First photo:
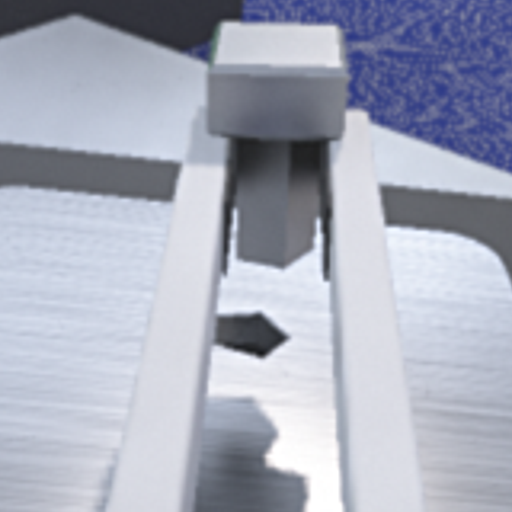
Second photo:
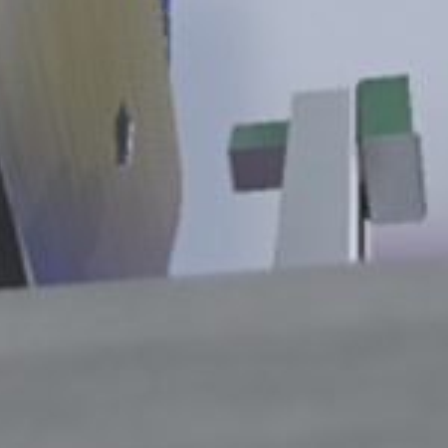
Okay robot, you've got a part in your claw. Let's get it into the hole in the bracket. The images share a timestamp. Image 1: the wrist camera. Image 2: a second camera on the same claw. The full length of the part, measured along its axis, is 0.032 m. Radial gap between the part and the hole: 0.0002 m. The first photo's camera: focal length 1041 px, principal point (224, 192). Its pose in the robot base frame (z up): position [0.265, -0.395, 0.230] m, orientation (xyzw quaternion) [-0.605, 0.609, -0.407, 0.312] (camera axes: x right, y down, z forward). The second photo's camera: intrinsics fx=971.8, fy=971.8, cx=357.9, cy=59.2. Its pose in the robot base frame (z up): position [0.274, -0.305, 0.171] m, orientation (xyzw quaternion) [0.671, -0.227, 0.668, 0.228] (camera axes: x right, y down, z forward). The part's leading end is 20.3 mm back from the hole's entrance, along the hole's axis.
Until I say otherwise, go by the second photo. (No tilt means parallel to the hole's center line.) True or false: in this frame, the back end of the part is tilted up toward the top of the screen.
True
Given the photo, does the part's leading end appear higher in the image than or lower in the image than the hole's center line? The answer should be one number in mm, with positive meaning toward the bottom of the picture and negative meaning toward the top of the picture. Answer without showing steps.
5
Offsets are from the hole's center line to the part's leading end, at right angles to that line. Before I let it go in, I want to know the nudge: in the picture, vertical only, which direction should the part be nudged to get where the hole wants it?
Up
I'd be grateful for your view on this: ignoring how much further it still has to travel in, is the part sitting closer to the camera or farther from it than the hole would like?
closer
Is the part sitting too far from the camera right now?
No
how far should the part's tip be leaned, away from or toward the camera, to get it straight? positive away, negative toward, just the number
-3.4°
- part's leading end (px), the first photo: (271, 249)
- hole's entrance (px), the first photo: (249, 332)
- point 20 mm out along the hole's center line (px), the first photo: (265, 228)
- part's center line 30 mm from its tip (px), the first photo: (277, 60)
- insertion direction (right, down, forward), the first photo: [-0.11, 0.87, 0.47]
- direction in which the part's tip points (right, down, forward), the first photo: [-0.01, 0.88, 0.47]
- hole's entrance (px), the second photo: (123, 135)
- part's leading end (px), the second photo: (233, 162)
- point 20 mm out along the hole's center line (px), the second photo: (236, 135)
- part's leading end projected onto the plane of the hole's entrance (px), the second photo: (116, 162)
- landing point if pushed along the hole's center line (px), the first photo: (254, 357)
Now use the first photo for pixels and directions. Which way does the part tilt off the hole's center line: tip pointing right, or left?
right
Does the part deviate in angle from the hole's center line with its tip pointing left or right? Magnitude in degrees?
right, 6.1°
